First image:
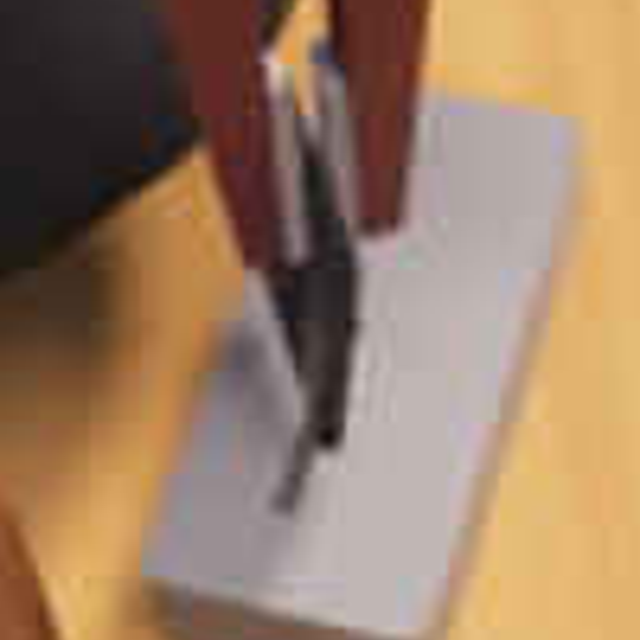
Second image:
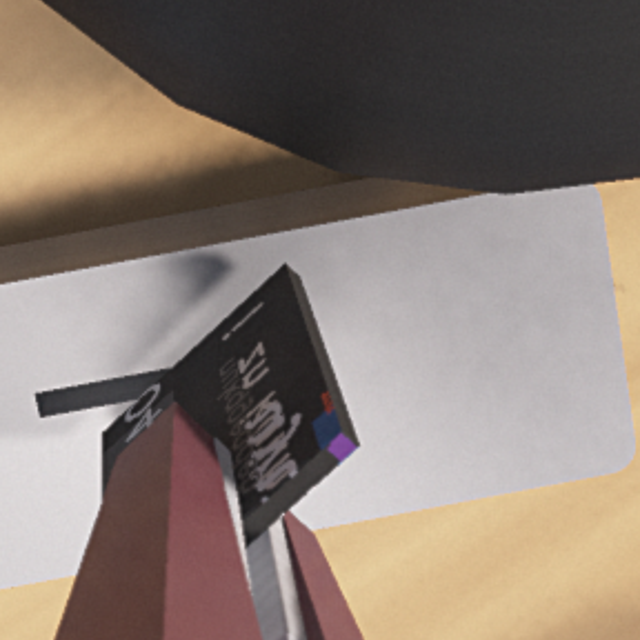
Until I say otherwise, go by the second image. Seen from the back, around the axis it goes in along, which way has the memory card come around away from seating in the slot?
Counterclockwise
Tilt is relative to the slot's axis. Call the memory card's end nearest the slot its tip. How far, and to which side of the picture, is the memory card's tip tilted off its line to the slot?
4° to the left
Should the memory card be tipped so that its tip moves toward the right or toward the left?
Its tip should move toward the right.
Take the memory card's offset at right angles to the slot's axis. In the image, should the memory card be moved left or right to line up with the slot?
Left
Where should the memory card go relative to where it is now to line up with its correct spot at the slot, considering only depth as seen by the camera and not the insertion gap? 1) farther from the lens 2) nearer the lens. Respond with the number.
1
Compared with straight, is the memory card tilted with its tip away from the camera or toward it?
It's tilted with its tip toward the camera.
